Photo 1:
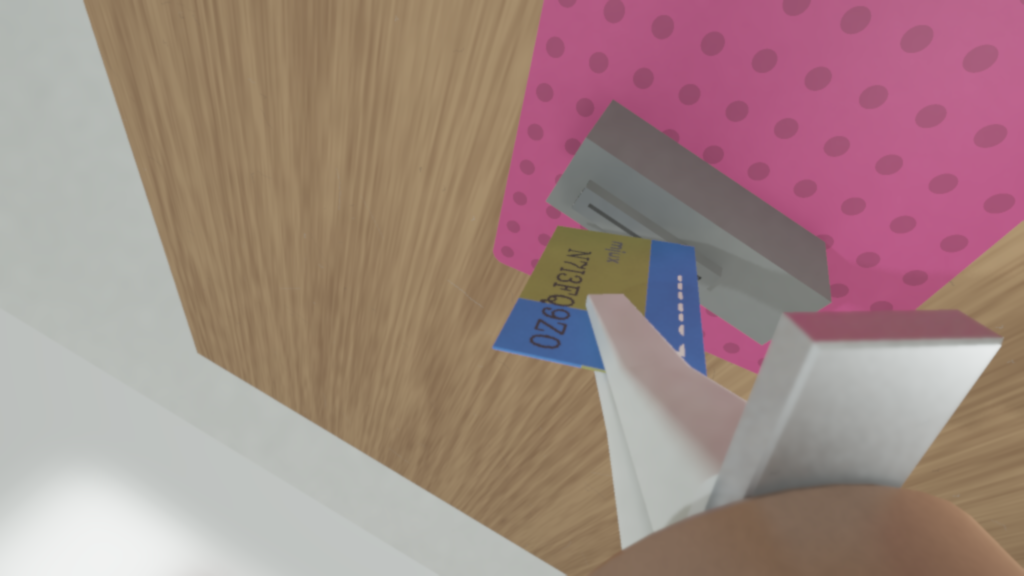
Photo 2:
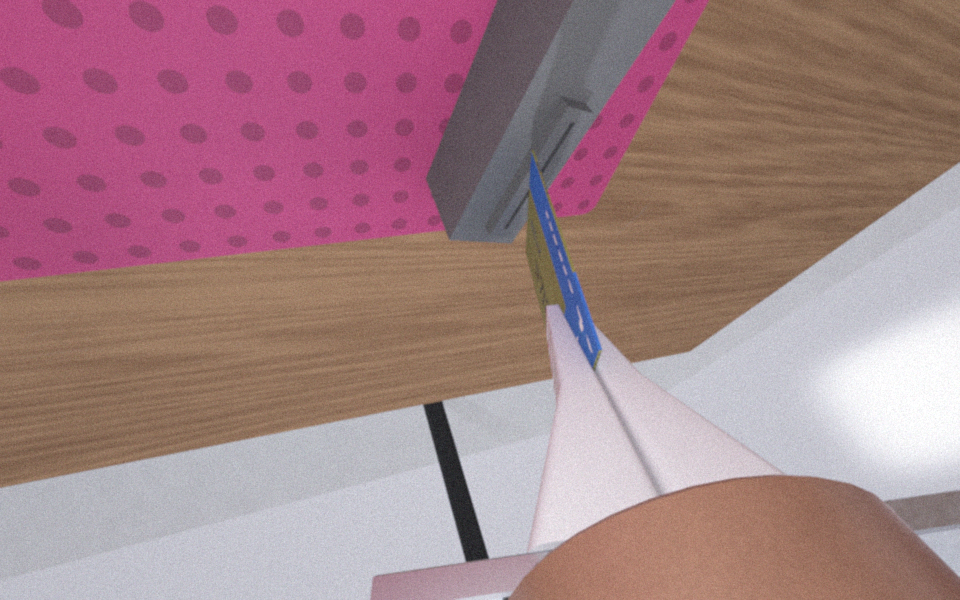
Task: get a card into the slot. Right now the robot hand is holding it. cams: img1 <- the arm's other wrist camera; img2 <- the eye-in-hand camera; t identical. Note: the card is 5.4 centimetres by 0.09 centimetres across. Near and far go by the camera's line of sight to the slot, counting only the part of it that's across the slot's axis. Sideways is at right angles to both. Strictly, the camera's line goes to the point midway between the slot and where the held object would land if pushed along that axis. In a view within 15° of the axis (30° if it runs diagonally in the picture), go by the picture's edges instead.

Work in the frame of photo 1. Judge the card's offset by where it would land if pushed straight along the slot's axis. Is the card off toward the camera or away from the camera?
toward the camera
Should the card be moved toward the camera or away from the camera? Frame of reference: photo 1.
away from the camera
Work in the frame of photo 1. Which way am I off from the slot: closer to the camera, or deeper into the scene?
Closer to the camera.
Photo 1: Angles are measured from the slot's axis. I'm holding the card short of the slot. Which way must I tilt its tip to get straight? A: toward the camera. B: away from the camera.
A
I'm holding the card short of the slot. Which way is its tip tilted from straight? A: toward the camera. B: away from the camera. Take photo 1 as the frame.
B
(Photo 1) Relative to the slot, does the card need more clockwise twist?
Yes.
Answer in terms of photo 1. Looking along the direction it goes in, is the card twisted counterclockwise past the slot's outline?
Yes.
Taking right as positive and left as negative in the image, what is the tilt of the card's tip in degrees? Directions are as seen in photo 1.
-5°
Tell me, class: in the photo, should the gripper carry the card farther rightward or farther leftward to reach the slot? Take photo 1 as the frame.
It should carry it farther rightward.
